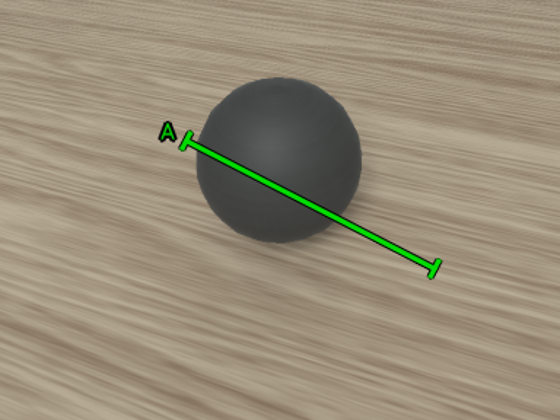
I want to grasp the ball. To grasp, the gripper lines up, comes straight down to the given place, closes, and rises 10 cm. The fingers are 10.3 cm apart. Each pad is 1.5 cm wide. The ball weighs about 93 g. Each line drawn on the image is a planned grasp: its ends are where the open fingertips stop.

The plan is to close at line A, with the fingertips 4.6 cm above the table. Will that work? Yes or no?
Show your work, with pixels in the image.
Open fingertips: [186, 140] and [434, 268]
Way in: clear.
The fingers overlap it by 1.6 cm from their tips.
They only catch its edge, so the first finger pushes it aside.
Answer: No
